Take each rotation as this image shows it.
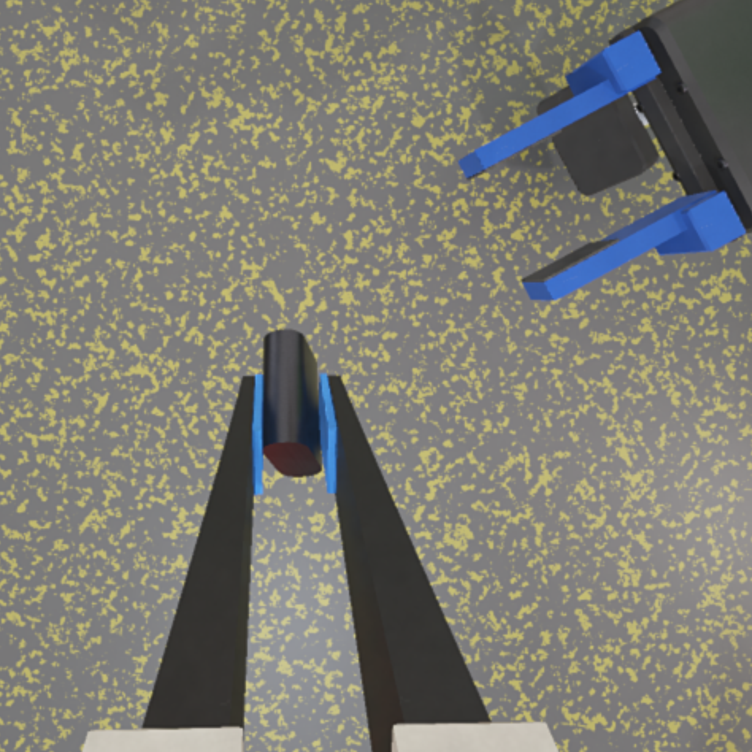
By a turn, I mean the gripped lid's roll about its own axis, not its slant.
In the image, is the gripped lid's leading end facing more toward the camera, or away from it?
away

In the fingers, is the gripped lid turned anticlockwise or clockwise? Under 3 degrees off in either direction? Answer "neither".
anticlockwise
